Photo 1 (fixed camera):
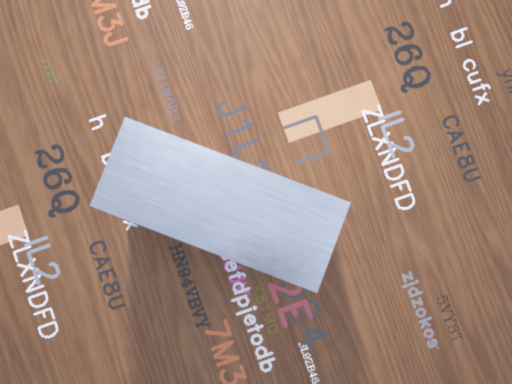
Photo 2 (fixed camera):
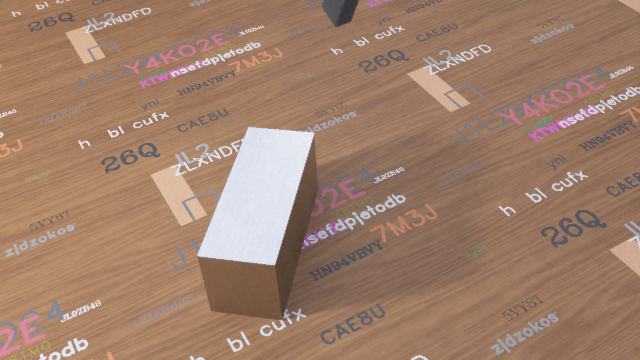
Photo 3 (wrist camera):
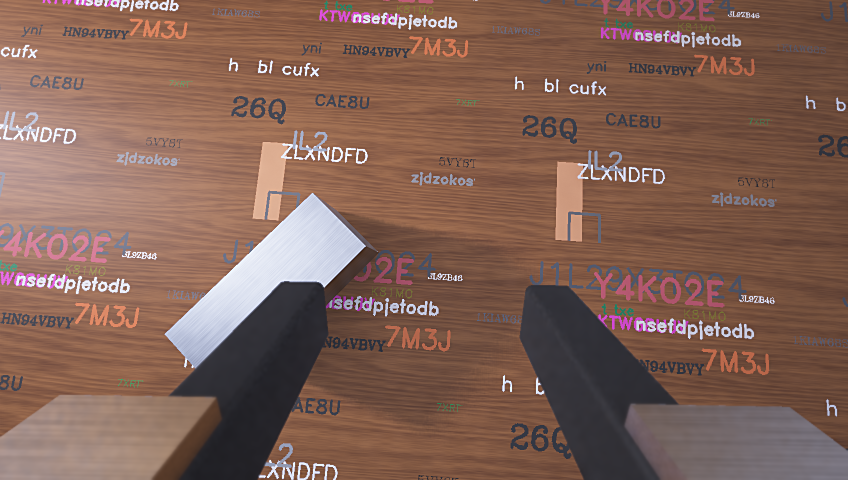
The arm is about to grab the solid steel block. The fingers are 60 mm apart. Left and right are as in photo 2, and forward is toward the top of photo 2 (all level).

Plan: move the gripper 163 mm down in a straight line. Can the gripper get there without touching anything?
Yes.
